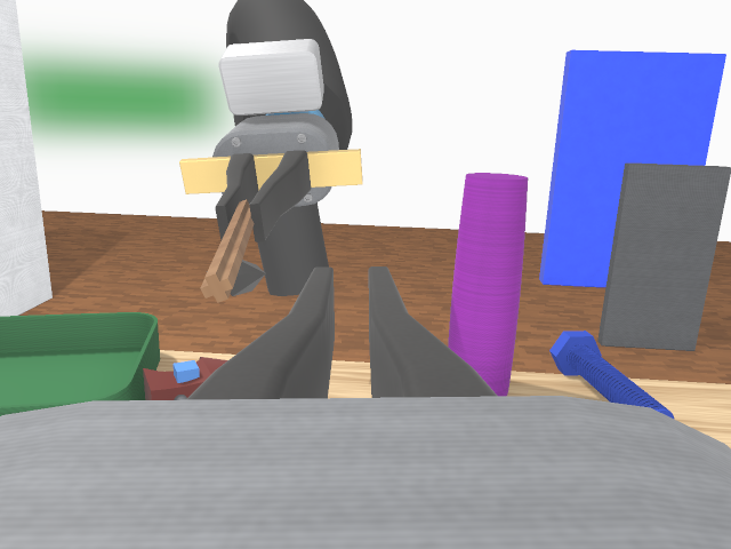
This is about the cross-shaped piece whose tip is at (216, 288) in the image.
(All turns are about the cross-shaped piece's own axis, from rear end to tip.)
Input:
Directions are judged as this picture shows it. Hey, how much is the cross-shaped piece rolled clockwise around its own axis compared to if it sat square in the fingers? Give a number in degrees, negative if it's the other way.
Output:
-16
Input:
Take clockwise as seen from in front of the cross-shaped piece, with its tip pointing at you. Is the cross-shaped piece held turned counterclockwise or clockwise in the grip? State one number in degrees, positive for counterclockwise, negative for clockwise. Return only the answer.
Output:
16
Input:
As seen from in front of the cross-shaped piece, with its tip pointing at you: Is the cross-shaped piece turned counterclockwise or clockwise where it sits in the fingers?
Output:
Counterclockwise
